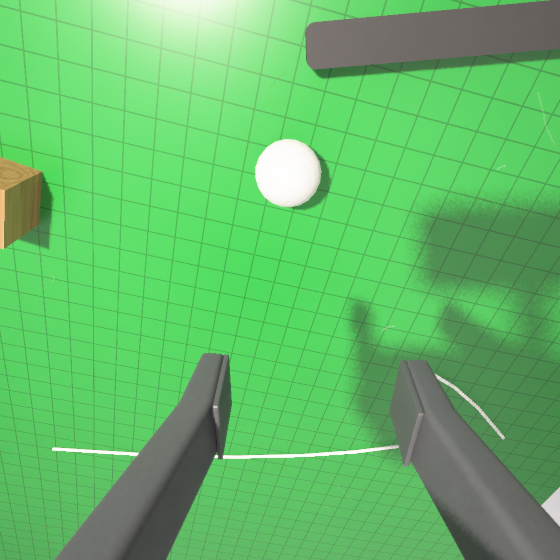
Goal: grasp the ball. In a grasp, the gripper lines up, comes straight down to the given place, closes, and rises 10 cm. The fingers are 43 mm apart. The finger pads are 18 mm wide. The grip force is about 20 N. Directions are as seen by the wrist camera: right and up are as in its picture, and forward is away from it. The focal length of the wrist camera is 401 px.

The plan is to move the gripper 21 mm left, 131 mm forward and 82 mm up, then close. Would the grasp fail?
Yes

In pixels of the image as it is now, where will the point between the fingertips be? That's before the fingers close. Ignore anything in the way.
(259, 186)

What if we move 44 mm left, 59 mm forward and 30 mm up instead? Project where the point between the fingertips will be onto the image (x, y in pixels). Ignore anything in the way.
(193, 273)

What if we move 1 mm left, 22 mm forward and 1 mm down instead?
(302, 367)
